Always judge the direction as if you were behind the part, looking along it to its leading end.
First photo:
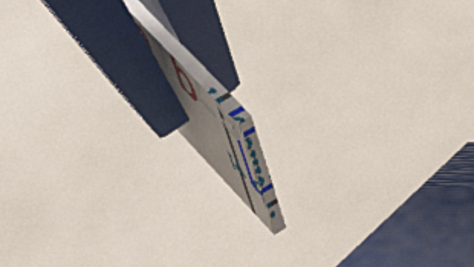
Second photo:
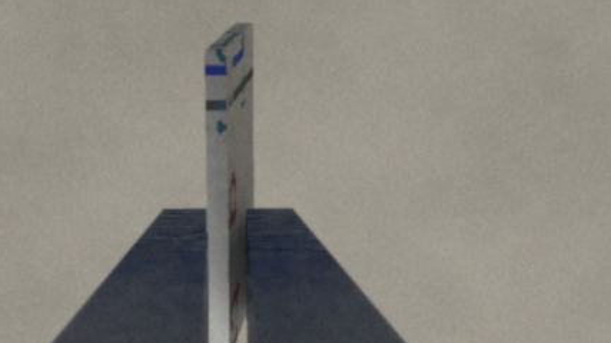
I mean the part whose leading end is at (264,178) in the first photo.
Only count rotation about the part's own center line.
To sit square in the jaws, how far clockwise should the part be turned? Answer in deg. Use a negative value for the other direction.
+7
